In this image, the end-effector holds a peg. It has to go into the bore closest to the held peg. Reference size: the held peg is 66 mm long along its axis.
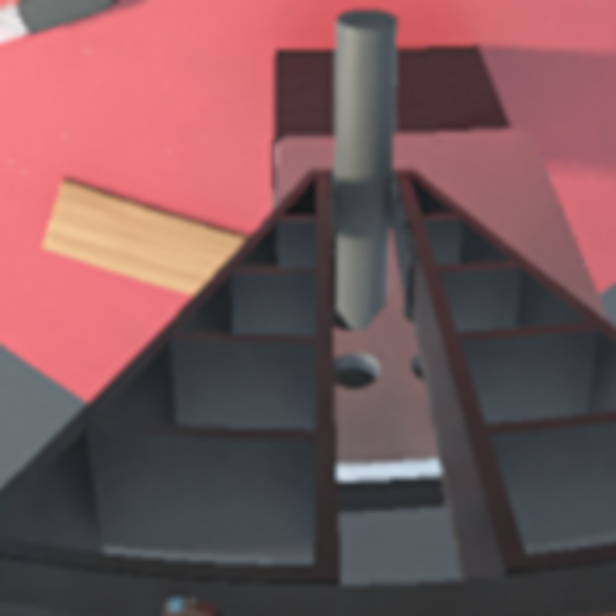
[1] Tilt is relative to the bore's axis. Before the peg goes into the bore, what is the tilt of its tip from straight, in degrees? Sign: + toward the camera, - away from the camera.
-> +6.3°
